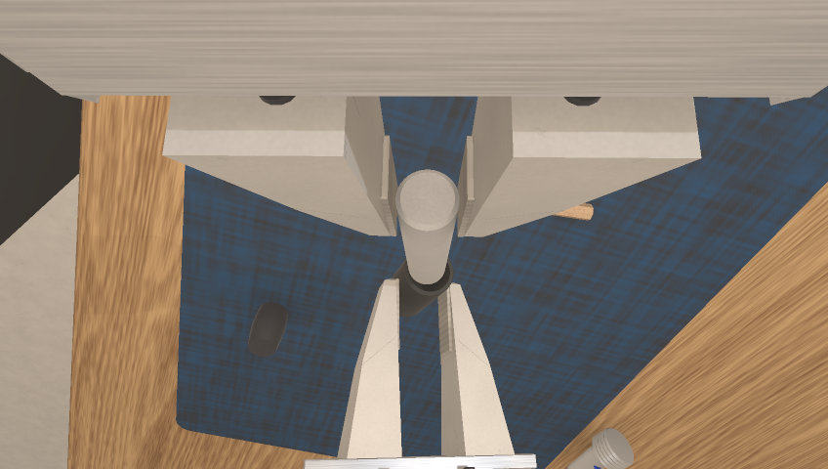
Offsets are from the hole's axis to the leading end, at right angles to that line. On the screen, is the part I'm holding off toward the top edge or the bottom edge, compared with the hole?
top

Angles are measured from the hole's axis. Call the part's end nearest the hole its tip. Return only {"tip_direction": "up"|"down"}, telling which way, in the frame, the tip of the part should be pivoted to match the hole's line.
{"tip_direction": "down"}

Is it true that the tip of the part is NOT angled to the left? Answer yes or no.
yes

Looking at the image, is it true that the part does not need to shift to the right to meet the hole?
No

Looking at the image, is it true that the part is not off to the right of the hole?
Yes

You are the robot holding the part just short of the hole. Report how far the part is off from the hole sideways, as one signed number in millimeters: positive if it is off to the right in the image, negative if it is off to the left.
-2.0 mm
